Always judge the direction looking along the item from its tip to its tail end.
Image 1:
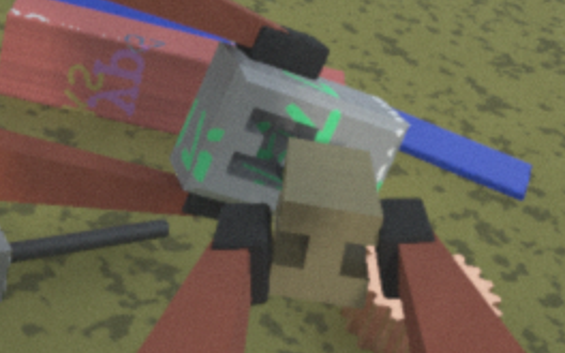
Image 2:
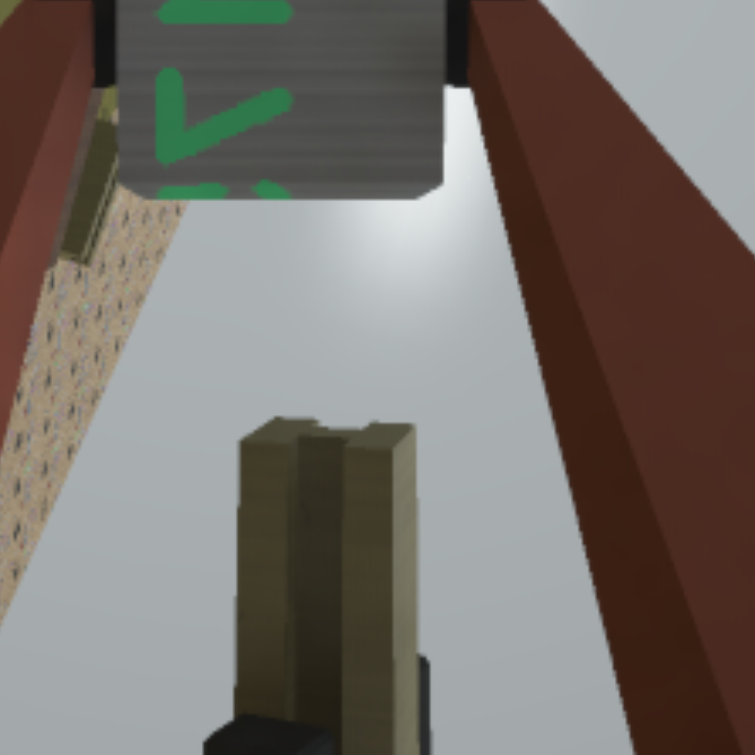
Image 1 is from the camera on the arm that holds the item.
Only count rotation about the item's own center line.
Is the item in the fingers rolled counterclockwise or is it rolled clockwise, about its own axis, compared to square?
counterclockwise
